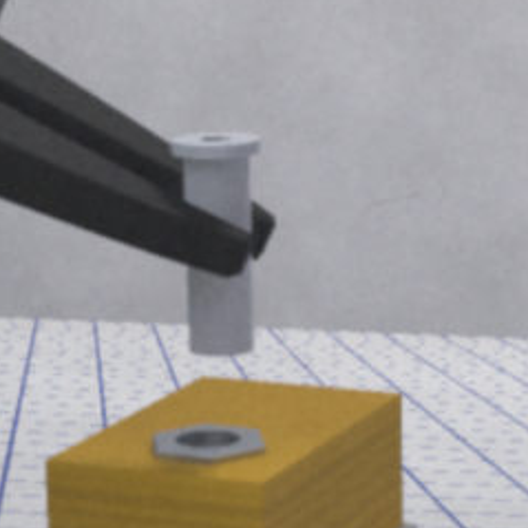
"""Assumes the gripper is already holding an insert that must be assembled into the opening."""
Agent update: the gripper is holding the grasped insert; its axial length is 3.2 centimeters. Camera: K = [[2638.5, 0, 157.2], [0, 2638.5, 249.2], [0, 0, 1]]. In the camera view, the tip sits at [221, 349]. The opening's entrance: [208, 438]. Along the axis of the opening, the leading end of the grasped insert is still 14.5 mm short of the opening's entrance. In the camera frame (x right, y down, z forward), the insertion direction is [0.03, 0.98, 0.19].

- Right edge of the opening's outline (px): [241, 438]
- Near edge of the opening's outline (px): [208, 447]
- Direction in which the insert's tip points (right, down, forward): [0.03, 0.98, 0.19]
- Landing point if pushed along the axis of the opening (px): [223, 441]
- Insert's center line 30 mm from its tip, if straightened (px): [216, 154]

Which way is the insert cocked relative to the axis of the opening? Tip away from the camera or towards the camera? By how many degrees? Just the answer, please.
0 deg

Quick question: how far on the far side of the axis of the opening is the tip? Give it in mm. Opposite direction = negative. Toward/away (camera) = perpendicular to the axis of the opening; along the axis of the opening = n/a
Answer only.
-2

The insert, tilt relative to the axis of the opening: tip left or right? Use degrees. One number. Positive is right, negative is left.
0

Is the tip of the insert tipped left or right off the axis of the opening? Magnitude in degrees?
0 deg
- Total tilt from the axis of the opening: 0 deg
